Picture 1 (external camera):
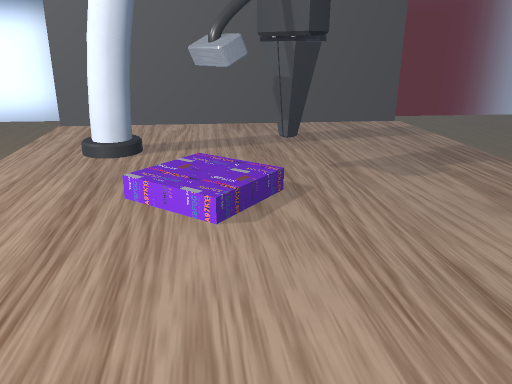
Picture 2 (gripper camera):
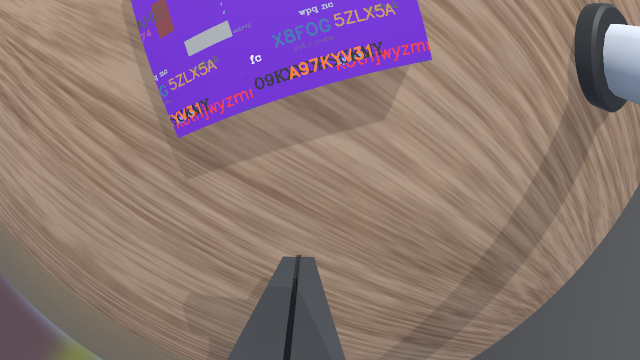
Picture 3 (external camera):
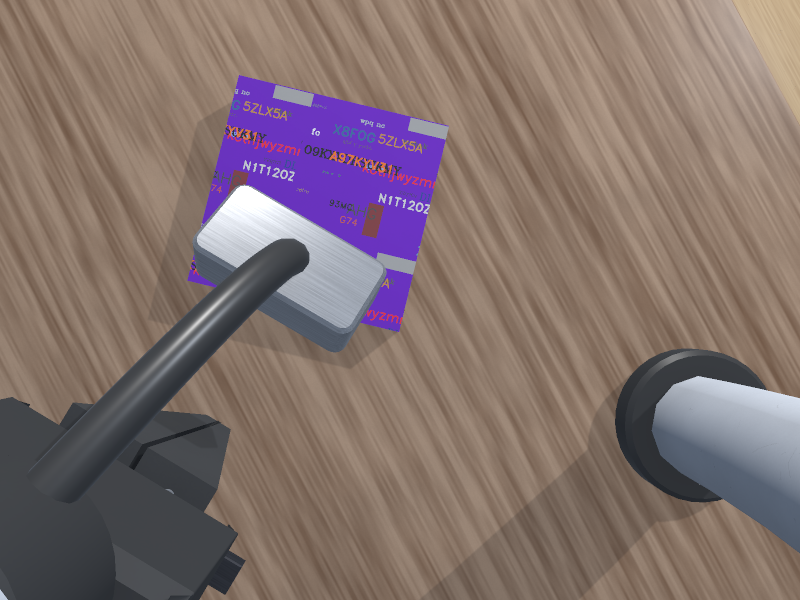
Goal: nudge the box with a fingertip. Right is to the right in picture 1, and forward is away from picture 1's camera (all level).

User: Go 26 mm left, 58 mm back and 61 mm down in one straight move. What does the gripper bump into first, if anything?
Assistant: The table
